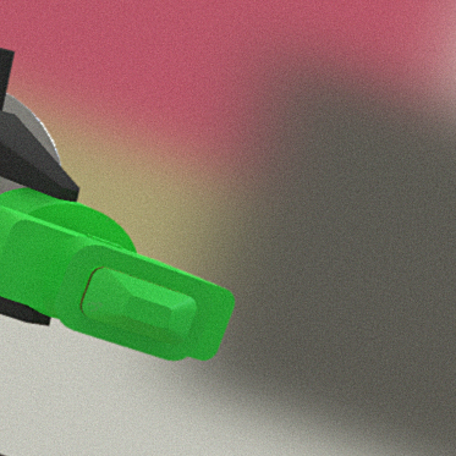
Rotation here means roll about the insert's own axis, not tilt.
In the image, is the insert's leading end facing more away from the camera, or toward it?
toward

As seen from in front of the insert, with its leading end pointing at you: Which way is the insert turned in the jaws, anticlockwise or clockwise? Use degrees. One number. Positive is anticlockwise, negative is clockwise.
-7.9
